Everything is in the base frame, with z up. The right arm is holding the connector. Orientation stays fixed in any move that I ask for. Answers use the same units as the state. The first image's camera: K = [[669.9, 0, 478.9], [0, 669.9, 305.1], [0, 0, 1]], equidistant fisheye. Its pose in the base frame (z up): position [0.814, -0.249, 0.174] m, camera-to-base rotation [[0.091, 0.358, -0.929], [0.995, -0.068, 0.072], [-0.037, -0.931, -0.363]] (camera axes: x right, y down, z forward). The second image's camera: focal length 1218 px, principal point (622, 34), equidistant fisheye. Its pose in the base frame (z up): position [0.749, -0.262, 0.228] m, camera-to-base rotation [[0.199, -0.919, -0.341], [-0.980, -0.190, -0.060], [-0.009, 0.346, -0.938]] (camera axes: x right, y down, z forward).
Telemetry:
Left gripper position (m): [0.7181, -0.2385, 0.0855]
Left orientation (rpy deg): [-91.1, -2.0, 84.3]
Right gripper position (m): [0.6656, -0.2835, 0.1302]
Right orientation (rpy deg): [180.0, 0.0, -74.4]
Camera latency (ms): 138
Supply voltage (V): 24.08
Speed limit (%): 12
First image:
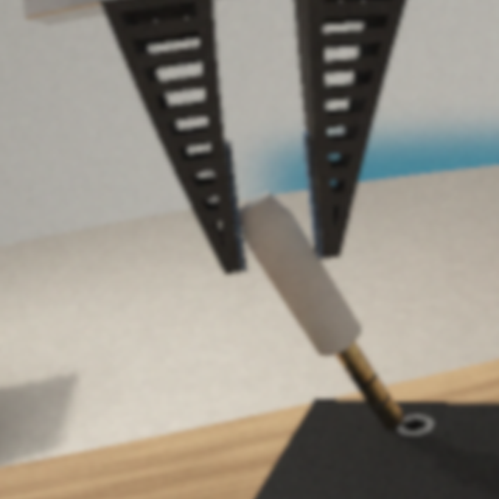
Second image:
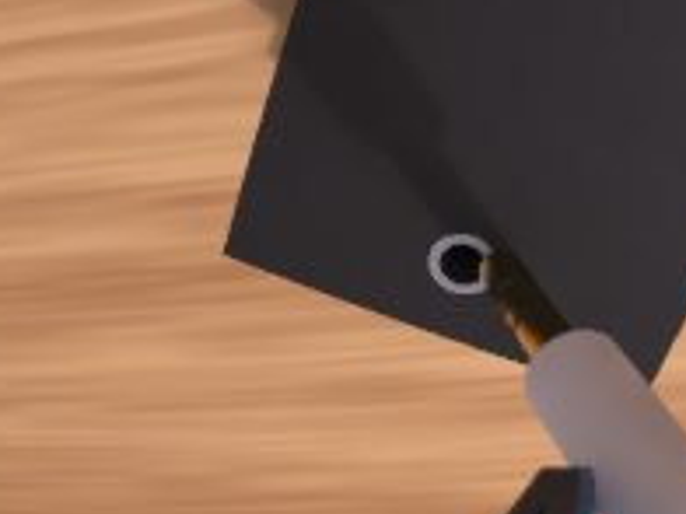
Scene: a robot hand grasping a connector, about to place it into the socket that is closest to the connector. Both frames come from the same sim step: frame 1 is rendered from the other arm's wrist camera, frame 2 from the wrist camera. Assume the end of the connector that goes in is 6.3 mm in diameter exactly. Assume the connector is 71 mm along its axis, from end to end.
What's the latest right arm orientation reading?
[180.0, 0.0, -74.4]
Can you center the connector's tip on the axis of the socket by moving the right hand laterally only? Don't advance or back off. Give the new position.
[0.6638, -0.2785, 0.1302]
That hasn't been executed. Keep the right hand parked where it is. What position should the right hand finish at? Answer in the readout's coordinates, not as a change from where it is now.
[0.6656, -0.2835, 0.1302]
